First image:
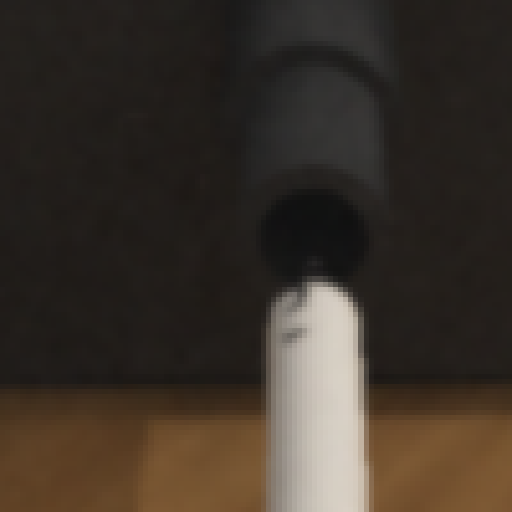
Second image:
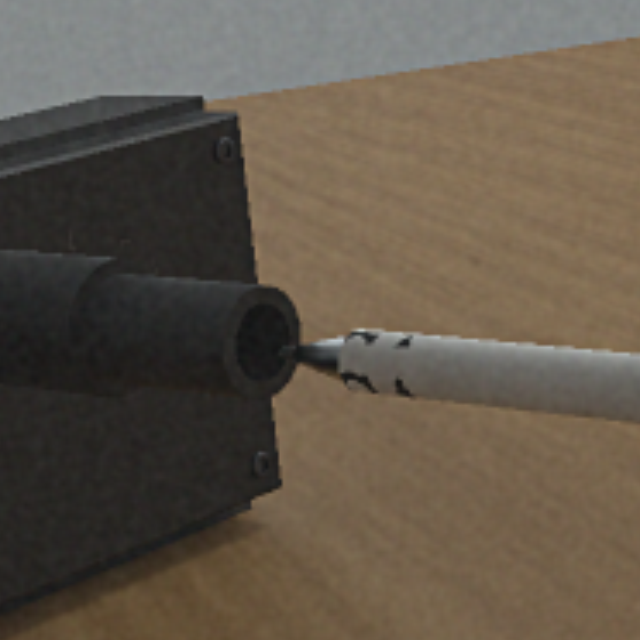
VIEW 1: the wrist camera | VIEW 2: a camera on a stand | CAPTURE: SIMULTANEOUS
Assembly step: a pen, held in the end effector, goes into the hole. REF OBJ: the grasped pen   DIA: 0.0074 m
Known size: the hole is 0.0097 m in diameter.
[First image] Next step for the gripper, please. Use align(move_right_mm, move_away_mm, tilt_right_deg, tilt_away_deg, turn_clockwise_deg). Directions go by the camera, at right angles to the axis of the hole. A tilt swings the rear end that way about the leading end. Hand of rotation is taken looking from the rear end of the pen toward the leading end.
align(0.0, -1.0, 0, 0, 0)
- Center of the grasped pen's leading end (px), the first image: (313, 263)
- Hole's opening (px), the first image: (313, 240)
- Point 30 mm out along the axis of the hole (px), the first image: (315, 390)
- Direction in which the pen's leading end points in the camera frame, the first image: [-0.04, -0.57, 0.82]
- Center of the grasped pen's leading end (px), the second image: (279, 352)
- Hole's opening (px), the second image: (263, 342)
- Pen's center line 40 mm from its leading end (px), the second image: (542, 379)
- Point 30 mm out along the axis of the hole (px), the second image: (453, 361)
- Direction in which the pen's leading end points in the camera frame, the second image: [-0.72, 0.04, 0.69]
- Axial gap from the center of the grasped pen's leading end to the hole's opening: 3 mm
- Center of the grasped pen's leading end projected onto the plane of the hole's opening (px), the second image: (263, 350)
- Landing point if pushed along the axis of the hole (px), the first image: (313, 250)

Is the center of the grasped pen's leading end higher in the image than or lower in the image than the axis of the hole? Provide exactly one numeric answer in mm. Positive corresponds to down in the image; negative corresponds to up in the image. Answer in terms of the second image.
+1

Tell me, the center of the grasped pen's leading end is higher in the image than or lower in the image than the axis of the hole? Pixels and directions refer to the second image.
Lower
